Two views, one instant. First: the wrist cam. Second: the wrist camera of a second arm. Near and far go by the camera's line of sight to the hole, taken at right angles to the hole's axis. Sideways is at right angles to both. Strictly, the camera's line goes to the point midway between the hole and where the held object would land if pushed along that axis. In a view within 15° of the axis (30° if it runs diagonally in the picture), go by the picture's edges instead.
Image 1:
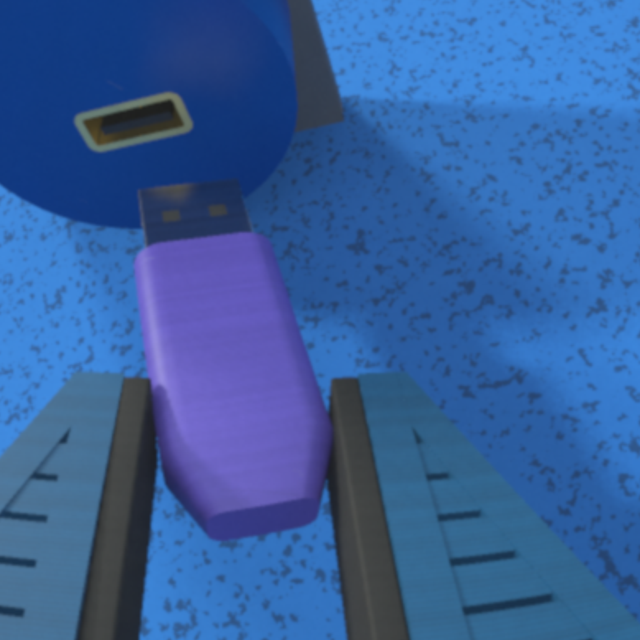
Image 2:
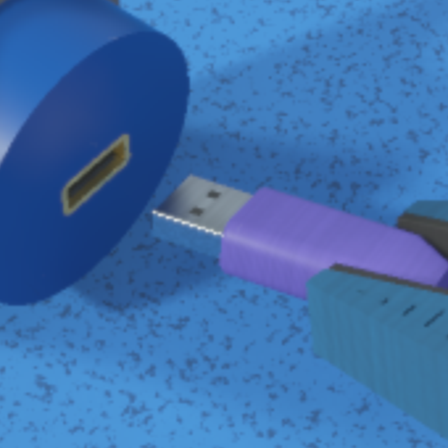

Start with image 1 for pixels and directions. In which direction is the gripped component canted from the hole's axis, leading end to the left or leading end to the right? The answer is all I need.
Left
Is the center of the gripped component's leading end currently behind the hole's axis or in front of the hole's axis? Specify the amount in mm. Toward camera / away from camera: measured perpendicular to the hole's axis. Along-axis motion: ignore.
Behind, 2.5 mm
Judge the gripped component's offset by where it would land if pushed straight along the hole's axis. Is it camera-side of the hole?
No.
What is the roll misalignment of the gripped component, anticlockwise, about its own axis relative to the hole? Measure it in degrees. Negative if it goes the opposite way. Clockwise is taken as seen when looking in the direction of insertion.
-18
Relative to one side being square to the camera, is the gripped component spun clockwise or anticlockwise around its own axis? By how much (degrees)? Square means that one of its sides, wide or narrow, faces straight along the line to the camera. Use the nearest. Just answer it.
Clockwise, 6°
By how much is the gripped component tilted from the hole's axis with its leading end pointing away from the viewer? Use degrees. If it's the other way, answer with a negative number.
11
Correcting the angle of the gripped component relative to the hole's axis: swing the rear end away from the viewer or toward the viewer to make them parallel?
Away
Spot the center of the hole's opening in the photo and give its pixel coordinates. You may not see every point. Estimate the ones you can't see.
[133, 123]
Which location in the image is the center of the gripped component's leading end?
[188, 197]
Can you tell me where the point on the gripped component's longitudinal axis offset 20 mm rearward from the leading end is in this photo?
[215, 320]
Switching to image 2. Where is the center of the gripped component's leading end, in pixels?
[170, 204]
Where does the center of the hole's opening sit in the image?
[96, 174]
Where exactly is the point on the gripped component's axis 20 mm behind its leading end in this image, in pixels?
[291, 244]
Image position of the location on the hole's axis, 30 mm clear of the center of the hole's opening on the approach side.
[254, 279]
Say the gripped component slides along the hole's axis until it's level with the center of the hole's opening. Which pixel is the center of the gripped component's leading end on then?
[125, 174]
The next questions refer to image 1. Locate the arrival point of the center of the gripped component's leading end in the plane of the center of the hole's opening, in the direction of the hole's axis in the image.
[192, 143]
